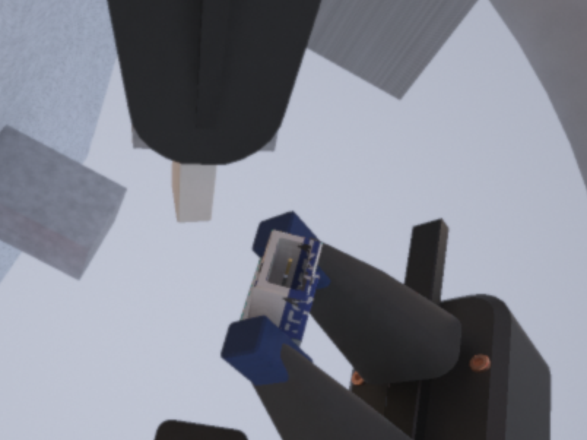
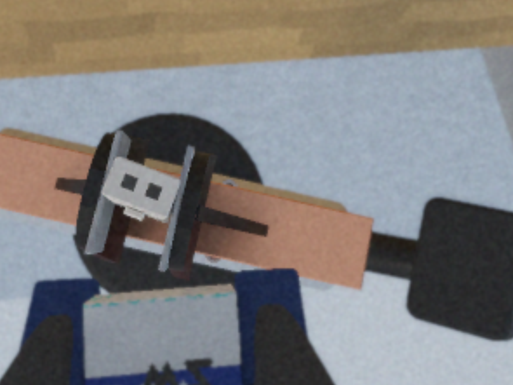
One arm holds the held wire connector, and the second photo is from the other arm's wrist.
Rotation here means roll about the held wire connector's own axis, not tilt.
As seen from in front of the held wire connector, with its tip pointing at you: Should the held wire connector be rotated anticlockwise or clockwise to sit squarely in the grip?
Anticlockwise
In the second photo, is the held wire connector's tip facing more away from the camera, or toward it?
Toward
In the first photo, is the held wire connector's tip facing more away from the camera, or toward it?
Away
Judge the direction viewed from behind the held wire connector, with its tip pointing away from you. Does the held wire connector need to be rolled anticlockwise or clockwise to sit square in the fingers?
Clockwise
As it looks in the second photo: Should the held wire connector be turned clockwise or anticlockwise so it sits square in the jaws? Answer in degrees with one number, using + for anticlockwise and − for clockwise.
7.4
